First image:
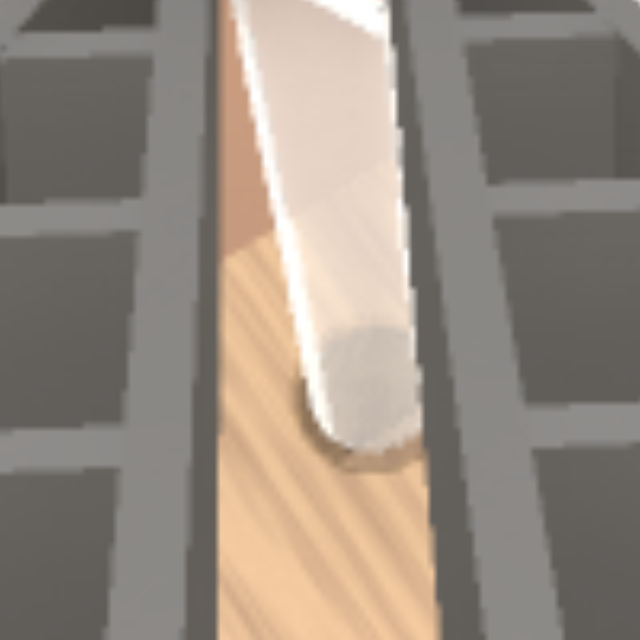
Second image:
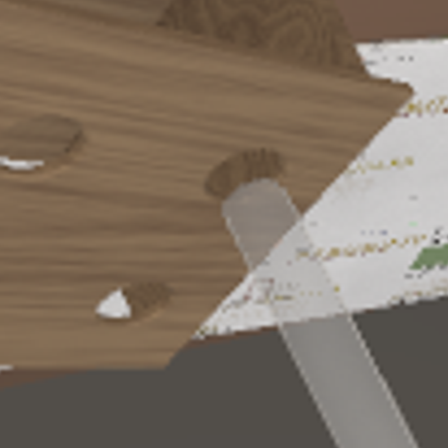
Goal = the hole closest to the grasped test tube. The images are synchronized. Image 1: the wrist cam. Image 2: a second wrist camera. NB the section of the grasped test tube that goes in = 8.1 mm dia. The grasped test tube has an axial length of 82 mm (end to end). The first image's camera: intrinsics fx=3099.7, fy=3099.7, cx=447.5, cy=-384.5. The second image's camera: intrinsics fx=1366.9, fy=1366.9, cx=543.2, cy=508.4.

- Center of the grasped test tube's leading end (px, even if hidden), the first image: (372,396)
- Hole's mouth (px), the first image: (373,394)
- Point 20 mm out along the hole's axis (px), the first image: (368,275)
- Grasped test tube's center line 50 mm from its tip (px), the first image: (320,46)
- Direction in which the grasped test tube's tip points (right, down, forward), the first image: [0.03, 0.57, 0.82]
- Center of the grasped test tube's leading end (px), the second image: (252,198)
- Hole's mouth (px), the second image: (245,177)
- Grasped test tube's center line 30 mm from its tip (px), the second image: (356,405)
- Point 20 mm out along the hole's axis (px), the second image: (306,313)
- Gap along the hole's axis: 4.0 mm
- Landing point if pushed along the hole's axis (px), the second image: (240,171)
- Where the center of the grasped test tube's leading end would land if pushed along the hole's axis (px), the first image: (373,417)
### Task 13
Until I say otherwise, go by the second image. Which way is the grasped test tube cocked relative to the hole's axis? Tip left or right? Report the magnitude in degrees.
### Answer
Left, 2 degrees
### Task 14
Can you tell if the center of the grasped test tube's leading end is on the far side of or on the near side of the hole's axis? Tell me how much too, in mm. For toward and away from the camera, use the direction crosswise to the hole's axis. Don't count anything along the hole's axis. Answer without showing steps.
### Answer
Near side, 1.6 mm
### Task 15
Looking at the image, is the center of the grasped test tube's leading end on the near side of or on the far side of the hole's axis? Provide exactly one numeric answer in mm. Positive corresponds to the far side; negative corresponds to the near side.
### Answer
-1.6
